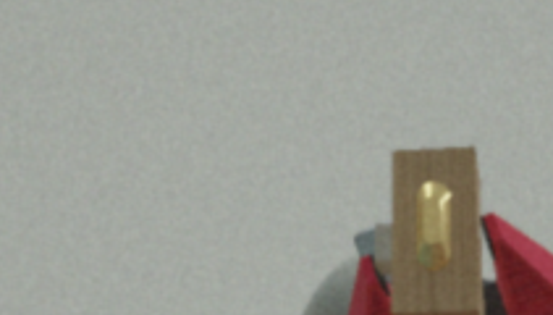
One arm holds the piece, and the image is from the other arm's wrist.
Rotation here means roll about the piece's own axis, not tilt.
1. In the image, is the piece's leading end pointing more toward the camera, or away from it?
Toward
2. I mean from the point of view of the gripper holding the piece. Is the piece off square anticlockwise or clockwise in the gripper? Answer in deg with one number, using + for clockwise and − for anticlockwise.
-17.2
